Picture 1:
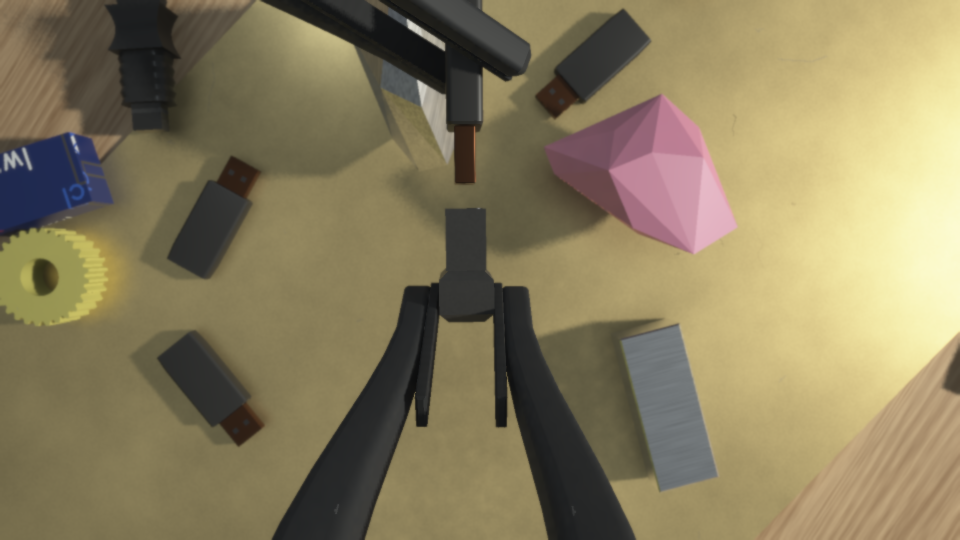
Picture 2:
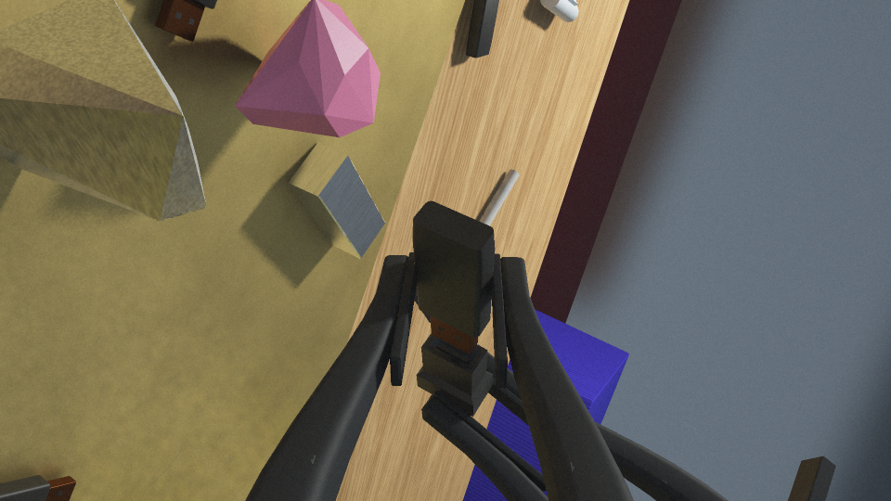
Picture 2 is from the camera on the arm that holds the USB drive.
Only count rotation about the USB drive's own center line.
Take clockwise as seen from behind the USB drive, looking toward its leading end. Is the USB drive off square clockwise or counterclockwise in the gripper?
clockwise

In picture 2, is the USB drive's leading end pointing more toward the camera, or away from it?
away

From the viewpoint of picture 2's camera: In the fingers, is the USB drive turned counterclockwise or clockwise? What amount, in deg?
clockwise, 29 degrees
